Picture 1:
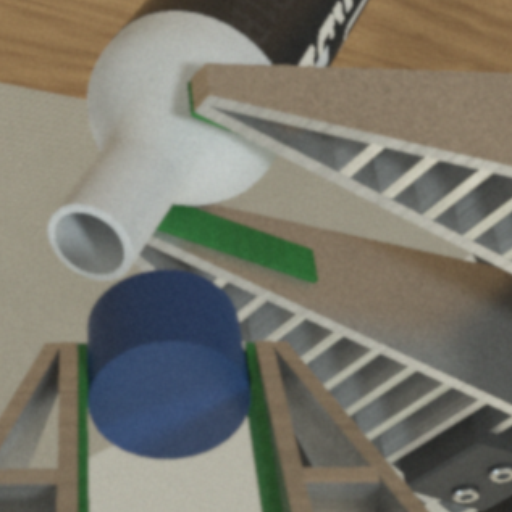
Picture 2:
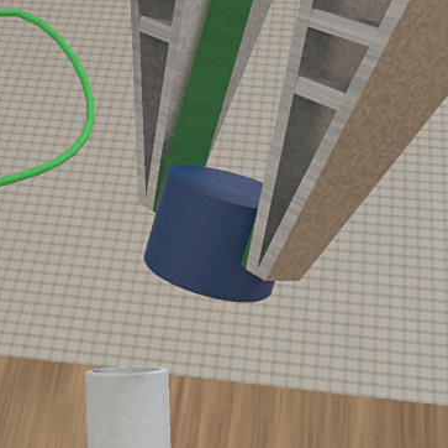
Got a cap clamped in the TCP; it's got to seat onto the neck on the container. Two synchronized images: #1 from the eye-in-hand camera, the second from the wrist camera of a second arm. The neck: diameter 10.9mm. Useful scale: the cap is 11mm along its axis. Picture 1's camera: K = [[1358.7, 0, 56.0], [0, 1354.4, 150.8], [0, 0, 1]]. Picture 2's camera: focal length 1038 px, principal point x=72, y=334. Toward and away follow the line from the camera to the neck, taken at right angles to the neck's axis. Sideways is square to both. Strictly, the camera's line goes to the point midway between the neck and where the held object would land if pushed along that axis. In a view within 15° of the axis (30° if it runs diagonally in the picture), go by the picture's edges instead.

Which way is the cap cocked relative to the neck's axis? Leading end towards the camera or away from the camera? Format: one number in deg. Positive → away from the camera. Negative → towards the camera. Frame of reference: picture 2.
19
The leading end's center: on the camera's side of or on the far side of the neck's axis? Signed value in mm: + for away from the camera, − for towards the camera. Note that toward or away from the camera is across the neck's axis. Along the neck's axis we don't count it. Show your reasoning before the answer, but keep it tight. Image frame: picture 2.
Picture 2: leading end at x=206, y=276, neck at x=126, y=370
Picture 1: leading end at x=162, y=327, neck at x=89, y=243
Let g be the gap along the axis, d the offset away from picture 2's camera, and s the offset to the right in picture 2
s ≈ 10.5 mm
In picture 2 it looks 11.0 mm out along the axis: 1.0 g + 0.09 d = 11.0
In picture 1 it looks 11.4 mm across the axis (right is positive): -0.98 d + 0.2 s = 11.4
Solving: g = 11.9 mm, d = -9.5 mm
Answer: -9.5
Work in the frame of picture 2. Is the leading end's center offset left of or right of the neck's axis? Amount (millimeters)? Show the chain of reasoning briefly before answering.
Leading end at x=206, y=276, neck at x=126, y=370
Gap along the axis ≈ 11.9 mm
Pushed straight on, it lands at x=209, y=374
Its miss has a component of 83.1 px right
Scale that way ≈ 7.95 px/mm
Offset = 83.1 / 7.95 = 10.5 mm
Answer: 10.5 mm right
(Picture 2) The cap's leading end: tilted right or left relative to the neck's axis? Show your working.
Leading end at x=206, y=276
10 mm back along its center line: x=230, y=197
If it were straight, that would be at x=204, y=192
The difference has a component of 24.8 px right
At about 8.5 px/mm, that's 24.8 / 8.5 = 2.9 mm
Its rear end leans asin(2.9 / 10) = 17° that way, so its leading end points left
Answer: left
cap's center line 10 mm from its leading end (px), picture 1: x=168, y=393
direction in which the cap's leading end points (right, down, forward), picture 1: [0.01, -0.55, 0.83]
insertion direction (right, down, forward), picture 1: [0.43, -0.53, 0.73]
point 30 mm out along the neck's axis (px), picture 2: x=118, y=139
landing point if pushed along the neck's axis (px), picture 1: x=202, y=260
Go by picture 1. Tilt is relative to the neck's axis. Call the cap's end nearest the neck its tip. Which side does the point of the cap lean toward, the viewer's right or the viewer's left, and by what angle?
The viewer's left, 22°
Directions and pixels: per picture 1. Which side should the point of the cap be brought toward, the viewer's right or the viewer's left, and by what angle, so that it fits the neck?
The viewer's right, 22°
